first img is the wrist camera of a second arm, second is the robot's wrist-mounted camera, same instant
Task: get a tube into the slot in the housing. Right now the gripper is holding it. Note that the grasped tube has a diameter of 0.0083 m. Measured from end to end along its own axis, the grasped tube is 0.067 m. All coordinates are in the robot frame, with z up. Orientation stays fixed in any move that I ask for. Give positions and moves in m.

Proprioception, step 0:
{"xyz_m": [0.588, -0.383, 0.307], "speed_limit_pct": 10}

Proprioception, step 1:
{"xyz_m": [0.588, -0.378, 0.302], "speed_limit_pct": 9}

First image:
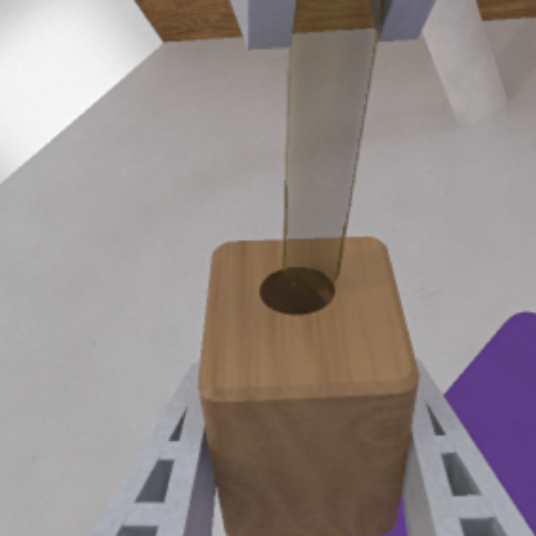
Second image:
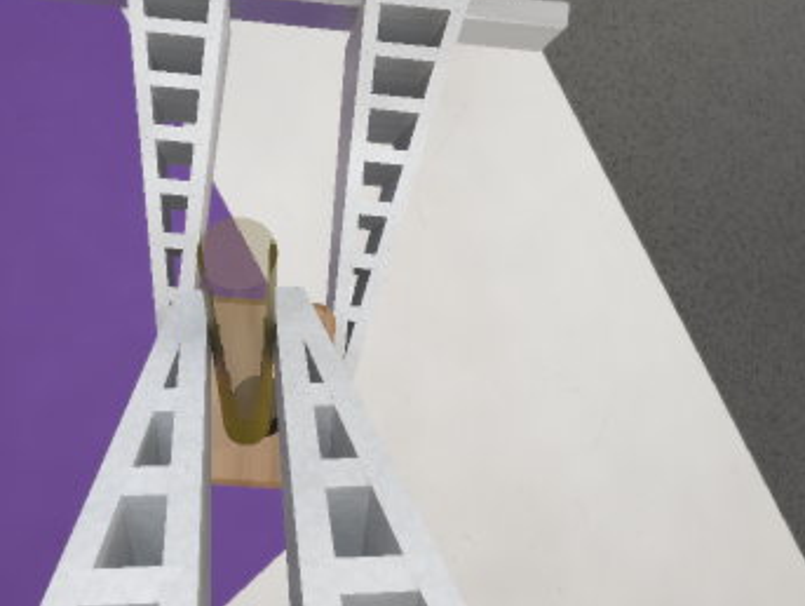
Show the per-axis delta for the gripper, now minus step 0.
[0.000, 0.005, -0.005]
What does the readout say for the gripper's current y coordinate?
-0.378 m
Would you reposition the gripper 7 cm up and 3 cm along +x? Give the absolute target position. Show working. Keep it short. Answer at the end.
Now at [0.588, -0.378, 0.302]
Move by [0.030, 0.000, 0.070]
x: 0.588 + 0.030 = 0.618
y: -0.378 + 0.000 = -0.378
z: 0.302 + 0.070 = 0.372
Answer: [0.618, -0.378, 0.372]
